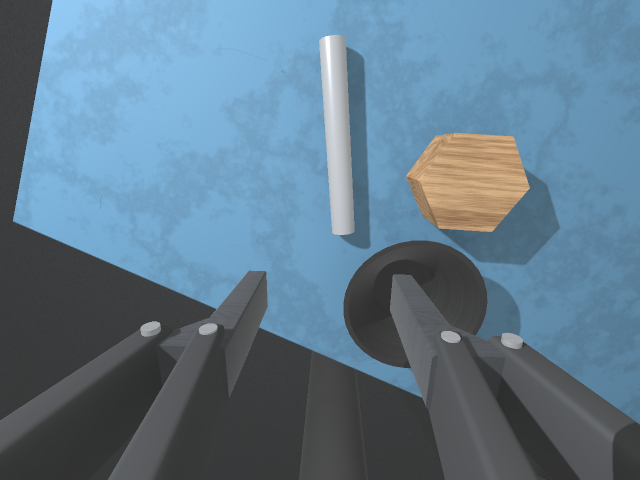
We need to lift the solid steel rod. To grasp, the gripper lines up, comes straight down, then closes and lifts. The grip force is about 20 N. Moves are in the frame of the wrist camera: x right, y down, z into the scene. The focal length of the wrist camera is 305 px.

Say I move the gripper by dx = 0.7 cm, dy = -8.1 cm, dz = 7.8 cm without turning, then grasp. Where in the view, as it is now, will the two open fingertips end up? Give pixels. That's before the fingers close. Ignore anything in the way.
(297, 149) and (373, 150)

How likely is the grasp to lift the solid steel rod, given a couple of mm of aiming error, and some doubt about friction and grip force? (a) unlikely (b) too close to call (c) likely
c

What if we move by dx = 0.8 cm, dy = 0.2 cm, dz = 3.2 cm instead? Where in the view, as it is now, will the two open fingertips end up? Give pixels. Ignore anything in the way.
(292, 282) and (391, 285)
